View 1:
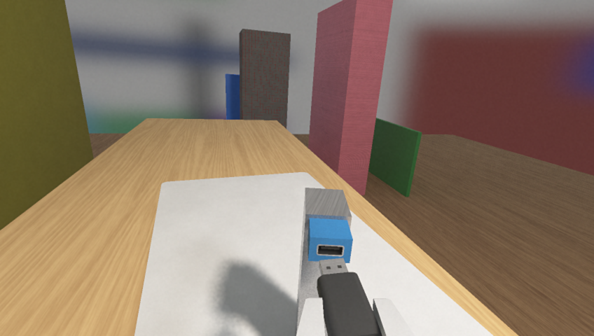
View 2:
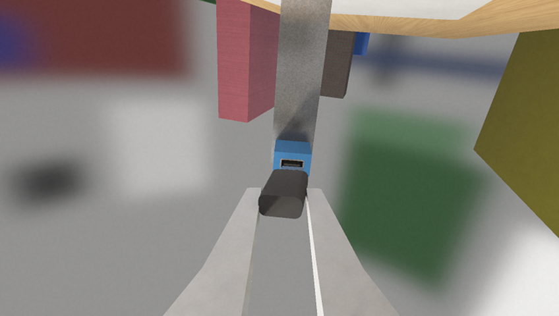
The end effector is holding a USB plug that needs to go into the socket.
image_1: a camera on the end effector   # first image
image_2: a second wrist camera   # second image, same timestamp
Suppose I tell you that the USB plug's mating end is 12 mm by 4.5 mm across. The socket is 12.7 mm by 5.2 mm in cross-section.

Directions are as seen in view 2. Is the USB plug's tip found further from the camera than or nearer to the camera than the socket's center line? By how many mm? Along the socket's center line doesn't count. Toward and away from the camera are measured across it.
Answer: 1 mm nearer

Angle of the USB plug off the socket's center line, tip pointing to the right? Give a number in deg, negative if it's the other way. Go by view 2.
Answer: 8

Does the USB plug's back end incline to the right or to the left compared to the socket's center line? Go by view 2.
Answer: left

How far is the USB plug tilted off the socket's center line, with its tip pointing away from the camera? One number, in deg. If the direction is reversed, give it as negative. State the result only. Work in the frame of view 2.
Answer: 6

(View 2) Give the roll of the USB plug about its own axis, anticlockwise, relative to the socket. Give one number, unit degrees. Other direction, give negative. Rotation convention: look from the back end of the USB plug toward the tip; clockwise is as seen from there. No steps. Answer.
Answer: 4
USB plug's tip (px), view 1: (331, 262)
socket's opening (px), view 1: (330, 250)
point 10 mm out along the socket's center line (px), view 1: (332, 262)
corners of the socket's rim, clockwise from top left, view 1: (318, 245), (343, 246), (341, 255), (317, 254)
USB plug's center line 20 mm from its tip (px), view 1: (341, 295)
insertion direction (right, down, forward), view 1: [0.00, -0.33, 0.95]
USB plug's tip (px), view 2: (292, 170)
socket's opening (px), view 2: (292, 164)
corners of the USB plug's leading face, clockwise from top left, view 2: (282, 165), (303, 167), (303, 174), (282, 173)
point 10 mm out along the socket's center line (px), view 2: (292, 172)
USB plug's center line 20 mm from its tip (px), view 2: (287, 185)
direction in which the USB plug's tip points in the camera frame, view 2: [0.15, -0.32, 0.94]
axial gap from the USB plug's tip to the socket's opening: 9 mm
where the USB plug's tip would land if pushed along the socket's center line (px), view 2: (292, 163)
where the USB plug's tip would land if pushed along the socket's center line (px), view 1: (329, 251)

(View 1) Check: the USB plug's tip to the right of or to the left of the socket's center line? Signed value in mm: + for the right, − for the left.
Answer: 0
